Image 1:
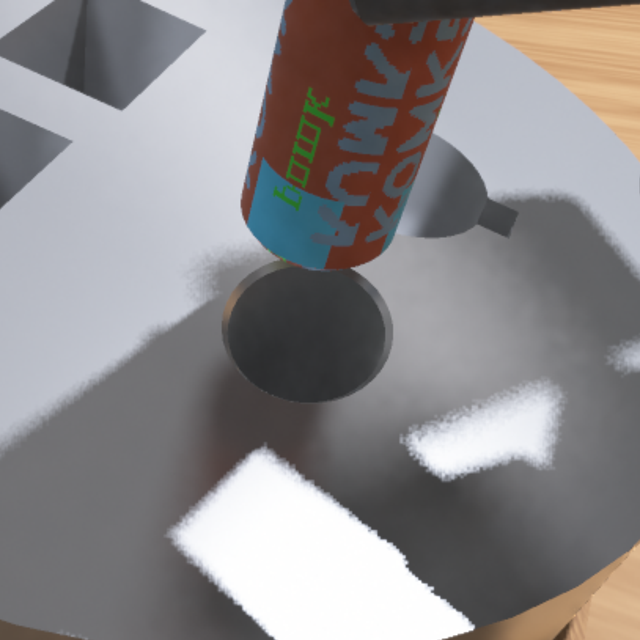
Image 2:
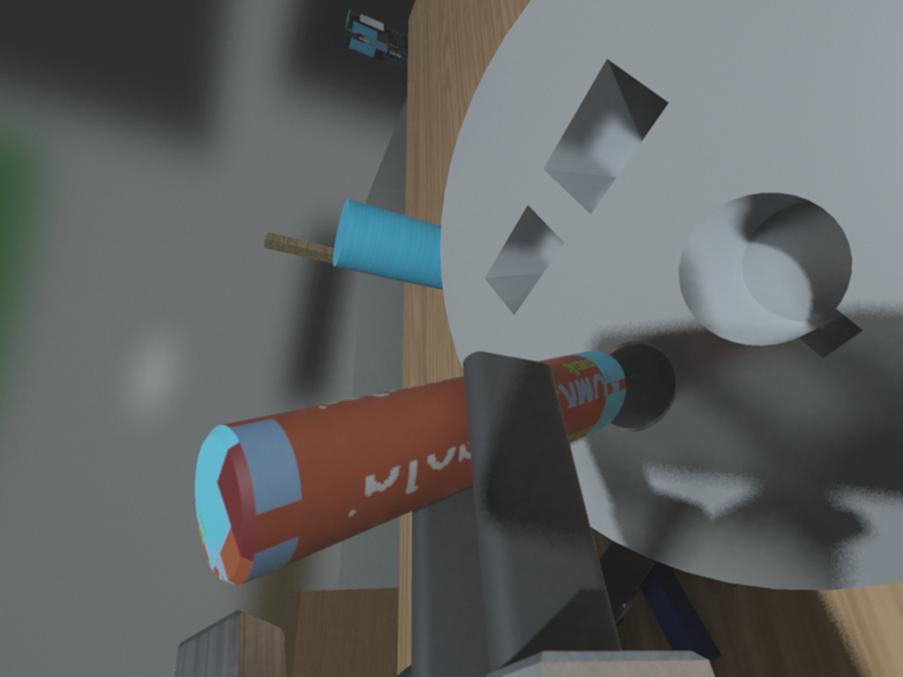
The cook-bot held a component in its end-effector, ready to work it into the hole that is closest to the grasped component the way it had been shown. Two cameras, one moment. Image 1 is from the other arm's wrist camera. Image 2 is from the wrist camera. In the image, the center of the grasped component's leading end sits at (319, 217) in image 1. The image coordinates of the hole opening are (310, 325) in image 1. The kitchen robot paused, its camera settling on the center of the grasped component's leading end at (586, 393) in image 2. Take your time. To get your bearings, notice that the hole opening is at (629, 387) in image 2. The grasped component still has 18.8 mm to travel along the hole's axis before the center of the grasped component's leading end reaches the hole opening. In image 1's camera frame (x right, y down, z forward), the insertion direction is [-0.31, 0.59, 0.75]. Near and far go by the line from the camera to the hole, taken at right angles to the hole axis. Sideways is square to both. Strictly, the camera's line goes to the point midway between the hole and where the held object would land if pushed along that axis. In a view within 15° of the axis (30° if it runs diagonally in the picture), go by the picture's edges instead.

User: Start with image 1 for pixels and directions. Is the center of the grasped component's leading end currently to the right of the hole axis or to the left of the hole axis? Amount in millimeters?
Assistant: 3.1 mm left
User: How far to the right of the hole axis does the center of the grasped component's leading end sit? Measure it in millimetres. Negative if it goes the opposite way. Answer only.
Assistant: -3.1
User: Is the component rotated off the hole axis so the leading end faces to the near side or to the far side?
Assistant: near side
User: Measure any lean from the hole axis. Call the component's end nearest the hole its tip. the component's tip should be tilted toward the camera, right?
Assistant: no
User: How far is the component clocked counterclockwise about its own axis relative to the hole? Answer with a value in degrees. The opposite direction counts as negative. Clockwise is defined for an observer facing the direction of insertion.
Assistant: 0
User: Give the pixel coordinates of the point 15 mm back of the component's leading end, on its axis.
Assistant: (349, 116)
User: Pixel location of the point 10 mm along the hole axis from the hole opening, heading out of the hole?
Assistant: (325, 275)
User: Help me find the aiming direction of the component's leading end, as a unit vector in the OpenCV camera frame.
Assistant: [-0.33, 0.65, 0.68]
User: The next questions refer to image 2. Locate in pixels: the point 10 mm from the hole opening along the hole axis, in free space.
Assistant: (610, 395)
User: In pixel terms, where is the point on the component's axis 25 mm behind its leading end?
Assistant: (531, 410)
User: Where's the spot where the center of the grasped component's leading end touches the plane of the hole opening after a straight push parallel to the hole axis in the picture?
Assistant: (622, 379)
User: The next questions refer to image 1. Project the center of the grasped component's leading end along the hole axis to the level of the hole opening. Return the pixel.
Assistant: (291, 316)
